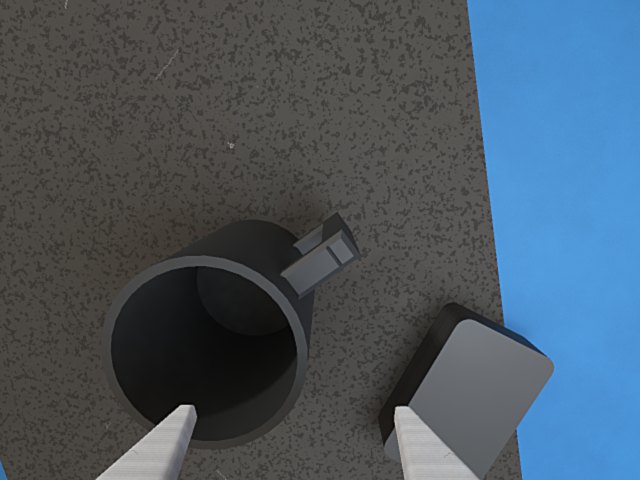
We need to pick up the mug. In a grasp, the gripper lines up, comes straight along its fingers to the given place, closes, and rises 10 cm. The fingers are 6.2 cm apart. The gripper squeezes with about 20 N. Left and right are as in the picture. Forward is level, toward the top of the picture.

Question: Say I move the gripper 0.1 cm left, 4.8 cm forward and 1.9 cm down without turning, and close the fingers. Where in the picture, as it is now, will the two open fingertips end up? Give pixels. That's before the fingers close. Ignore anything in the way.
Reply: (204, 249) and (388, 249)

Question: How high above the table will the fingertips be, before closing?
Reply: 9.1 cm

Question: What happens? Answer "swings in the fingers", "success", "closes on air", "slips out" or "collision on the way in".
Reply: collision on the way in

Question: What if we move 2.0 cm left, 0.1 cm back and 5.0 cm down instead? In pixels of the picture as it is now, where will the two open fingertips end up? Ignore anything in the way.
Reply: (186, 343) and (328, 344)

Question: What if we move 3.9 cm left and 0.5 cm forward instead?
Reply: (70, 395) and (268, 396)
